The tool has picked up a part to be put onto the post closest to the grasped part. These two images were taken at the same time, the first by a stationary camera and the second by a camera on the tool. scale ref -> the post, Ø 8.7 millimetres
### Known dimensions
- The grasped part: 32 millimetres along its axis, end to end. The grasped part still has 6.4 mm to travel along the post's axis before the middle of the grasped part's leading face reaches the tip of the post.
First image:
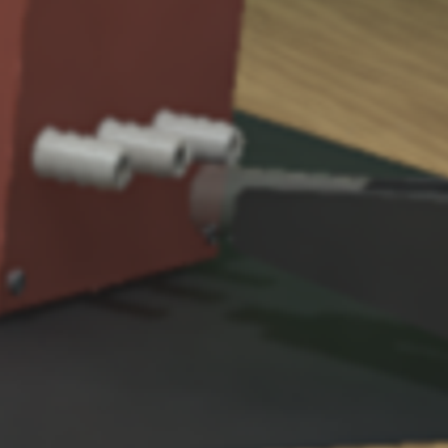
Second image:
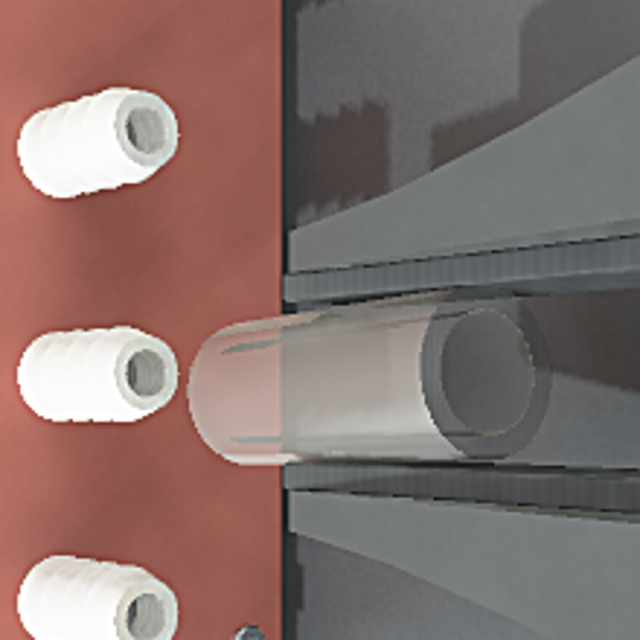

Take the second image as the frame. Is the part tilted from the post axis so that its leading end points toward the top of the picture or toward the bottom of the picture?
down
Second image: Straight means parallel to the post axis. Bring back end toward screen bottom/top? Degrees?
Toward screen bottom, 3°
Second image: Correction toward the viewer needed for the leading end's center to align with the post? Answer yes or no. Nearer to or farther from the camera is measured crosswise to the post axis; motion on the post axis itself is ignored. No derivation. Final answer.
yes
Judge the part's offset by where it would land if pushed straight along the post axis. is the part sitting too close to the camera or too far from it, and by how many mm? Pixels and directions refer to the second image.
too far from the camera, 6.5 mm
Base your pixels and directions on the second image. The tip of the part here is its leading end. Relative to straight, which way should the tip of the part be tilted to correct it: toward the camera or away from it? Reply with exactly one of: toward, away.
toward
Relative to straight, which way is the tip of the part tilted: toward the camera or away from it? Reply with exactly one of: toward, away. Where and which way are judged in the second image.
away
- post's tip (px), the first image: [180, 157]
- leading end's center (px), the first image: [203, 199]
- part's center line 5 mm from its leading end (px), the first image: [228, 202]
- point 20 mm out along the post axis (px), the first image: [279, 176]
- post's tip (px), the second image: [146, 373]
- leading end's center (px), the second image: [248, 393]
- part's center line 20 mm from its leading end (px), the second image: [385, 381]
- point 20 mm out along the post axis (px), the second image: [285, 368]
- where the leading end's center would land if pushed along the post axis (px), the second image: [206, 394]
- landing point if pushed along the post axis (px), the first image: [172, 193]
